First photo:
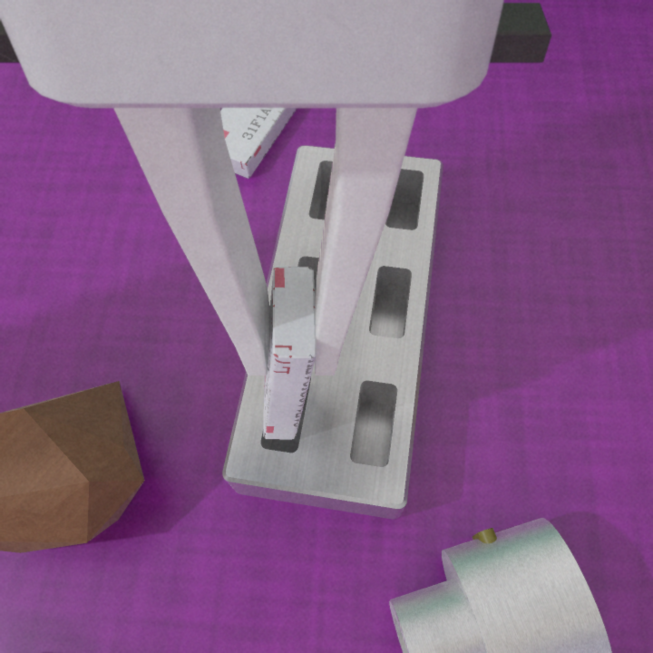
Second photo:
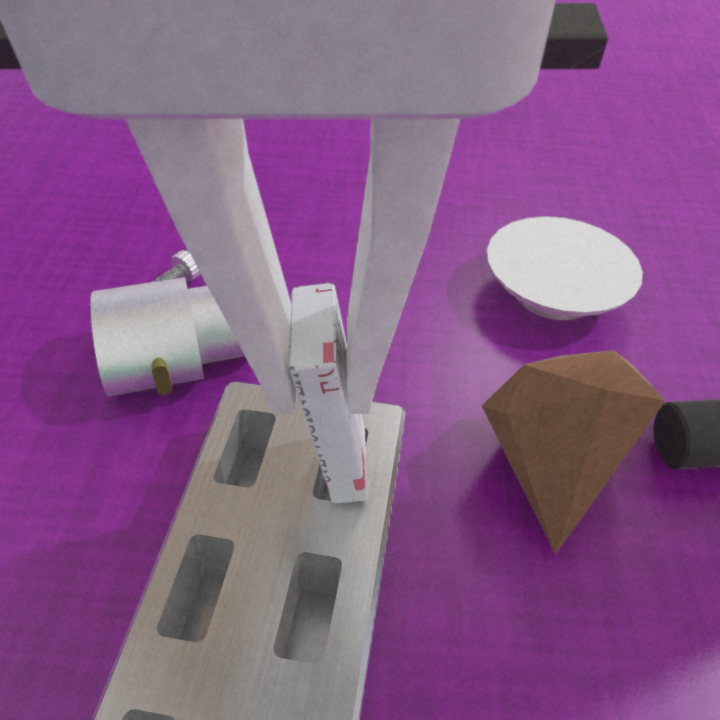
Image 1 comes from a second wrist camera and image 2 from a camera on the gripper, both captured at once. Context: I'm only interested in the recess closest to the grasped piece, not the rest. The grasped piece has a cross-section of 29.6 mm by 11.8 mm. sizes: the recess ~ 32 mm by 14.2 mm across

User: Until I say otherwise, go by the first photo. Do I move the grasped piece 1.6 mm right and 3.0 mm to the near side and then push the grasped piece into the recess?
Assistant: Not yet. Swing the grasped piece's top 10° left, pivoting on its tip. Twist it 11° clockwise, as seen from its top. Then make that move, and slide it straight in.
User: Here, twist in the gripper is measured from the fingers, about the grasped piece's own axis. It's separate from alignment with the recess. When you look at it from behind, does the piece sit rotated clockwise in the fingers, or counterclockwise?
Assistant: counterclockwise
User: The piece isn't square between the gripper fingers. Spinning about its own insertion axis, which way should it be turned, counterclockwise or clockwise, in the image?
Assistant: clockwise
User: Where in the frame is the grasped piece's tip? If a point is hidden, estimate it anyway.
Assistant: (279, 401)
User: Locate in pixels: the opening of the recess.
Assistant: (286, 409)
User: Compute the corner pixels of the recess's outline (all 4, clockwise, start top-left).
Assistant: (276, 367), (312, 372), (297, 454), (259, 448)
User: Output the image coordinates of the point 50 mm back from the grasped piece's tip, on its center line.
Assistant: (289, 339)
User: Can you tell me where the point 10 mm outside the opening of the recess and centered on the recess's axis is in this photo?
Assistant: (283, 400)
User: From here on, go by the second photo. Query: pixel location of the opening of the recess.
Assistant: (341, 461)
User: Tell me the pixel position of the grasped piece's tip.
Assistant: (348, 462)
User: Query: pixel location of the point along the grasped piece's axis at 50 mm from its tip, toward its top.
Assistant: (324, 367)
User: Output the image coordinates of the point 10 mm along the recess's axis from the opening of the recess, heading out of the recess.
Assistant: (342, 443)
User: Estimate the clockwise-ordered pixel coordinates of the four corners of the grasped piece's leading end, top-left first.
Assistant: (332, 429), (363, 425), (366, 499), (333, 502)
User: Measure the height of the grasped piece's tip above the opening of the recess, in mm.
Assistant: 2.4 mm
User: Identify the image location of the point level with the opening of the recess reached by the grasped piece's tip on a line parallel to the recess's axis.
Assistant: (348, 467)
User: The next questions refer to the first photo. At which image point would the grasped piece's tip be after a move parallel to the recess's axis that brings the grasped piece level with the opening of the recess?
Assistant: (280, 403)
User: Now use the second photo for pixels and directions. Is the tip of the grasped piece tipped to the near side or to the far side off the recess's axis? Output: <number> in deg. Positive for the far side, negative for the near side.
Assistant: 4
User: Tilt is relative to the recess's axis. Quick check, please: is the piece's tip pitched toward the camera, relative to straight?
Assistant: No
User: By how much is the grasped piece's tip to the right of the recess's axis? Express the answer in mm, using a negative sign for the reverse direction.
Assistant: 2.4
